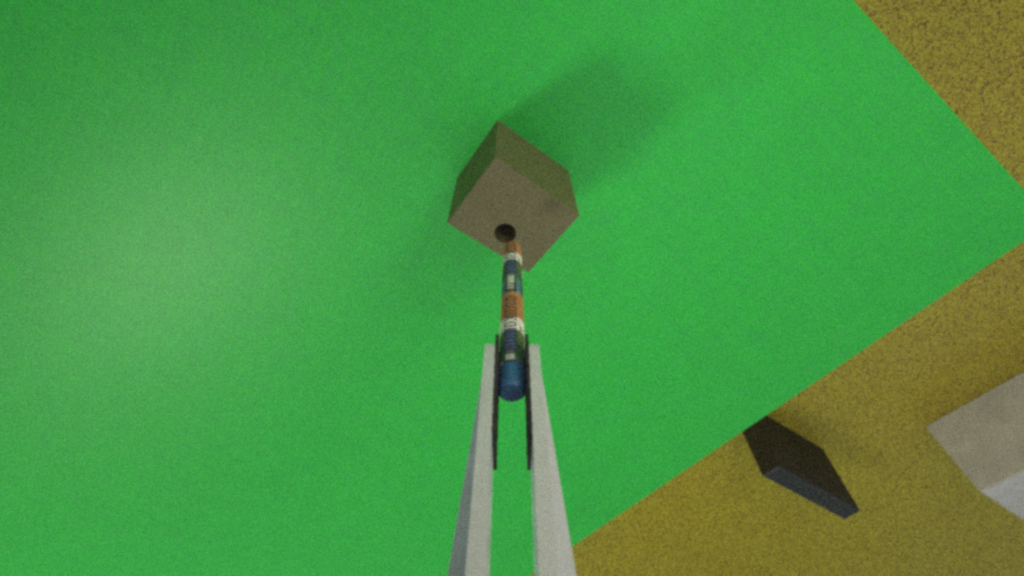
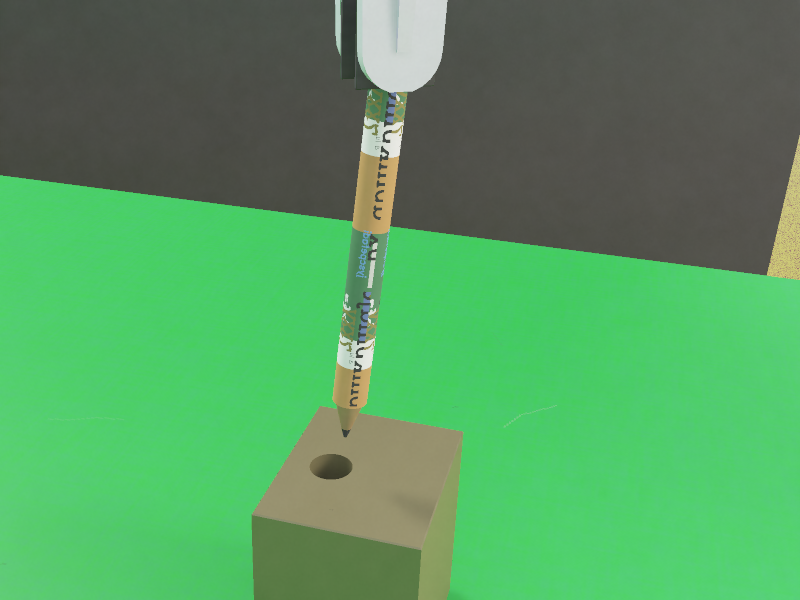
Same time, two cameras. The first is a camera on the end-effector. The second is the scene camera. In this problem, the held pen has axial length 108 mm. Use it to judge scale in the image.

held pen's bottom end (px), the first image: (512, 240)
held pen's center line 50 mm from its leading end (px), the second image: (368, 249)
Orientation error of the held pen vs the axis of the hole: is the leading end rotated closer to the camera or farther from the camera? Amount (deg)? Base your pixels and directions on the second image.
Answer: closer, 2°
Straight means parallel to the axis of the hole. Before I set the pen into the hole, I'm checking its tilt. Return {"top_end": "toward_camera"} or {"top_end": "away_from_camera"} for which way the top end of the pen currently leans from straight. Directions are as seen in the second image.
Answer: {"top_end": "away_from_camera"}
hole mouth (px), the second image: (331, 466)
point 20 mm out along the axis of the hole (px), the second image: (332, 399)
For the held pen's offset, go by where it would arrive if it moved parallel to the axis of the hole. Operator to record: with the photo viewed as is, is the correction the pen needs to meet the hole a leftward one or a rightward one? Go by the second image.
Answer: Leftward
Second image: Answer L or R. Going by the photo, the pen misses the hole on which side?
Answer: R
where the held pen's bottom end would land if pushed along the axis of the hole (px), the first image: (512, 229)
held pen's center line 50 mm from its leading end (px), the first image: (512, 293)
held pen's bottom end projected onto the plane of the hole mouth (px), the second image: (344, 472)
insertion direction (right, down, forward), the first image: [0.00, -0.58, 0.82]
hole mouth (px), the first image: (505, 233)
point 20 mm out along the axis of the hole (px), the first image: (504, 254)
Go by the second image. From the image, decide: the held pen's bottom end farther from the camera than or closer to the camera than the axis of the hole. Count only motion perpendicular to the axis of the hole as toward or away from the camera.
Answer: closer
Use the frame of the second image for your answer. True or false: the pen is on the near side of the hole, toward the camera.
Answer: True
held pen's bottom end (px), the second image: (345, 436)
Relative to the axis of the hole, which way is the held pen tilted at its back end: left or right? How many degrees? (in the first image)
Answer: 0°
